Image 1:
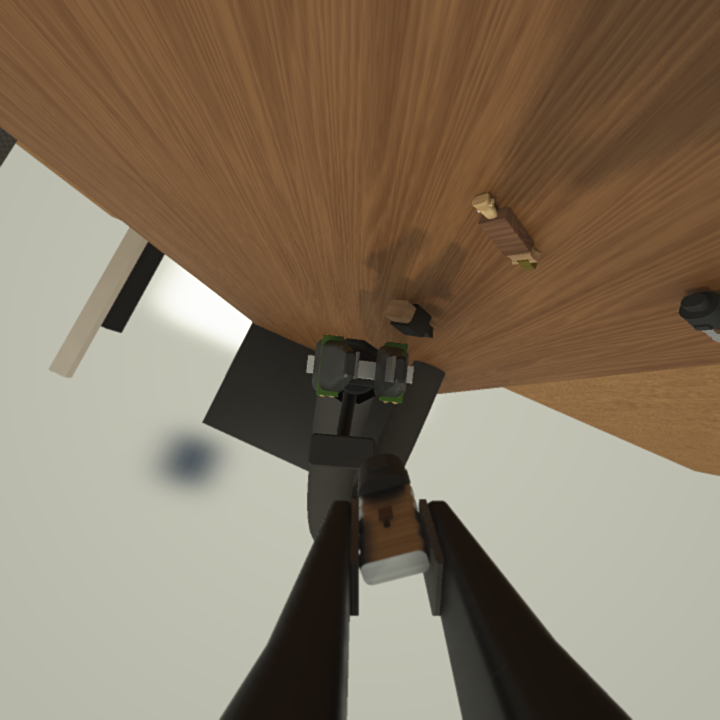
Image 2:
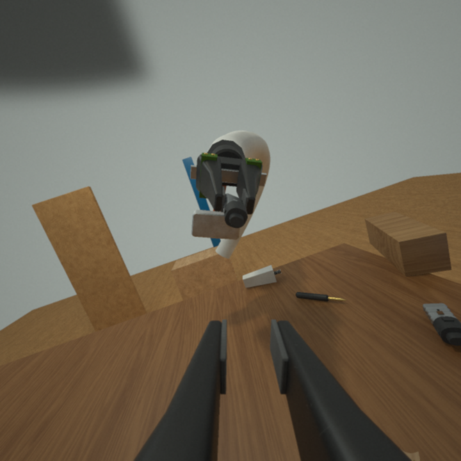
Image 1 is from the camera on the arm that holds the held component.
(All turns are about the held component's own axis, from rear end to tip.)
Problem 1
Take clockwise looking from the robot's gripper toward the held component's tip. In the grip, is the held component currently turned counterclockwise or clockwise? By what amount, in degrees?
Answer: Counterclockwise, 17 degrees

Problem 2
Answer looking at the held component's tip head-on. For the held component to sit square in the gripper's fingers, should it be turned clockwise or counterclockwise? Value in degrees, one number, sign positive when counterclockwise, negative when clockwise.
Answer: 17

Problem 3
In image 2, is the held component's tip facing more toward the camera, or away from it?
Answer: Toward

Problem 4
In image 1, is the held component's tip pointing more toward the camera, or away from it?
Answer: Away

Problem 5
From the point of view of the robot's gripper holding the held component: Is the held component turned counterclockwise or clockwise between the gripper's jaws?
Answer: Counterclockwise
